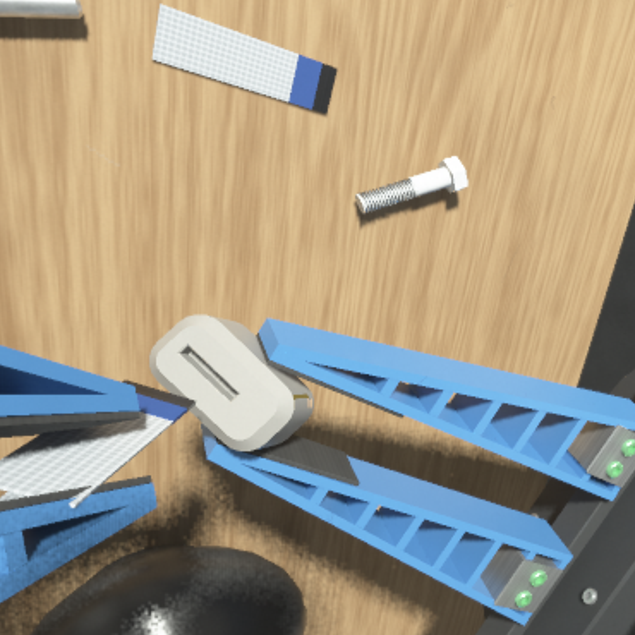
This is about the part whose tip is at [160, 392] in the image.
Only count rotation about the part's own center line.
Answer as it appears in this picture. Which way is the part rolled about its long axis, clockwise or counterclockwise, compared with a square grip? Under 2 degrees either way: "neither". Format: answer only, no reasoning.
Clockwise
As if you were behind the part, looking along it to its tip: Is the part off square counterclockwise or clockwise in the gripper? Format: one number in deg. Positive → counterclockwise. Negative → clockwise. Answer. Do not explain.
-30.5
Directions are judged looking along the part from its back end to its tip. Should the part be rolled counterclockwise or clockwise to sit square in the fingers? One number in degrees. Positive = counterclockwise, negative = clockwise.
30.5
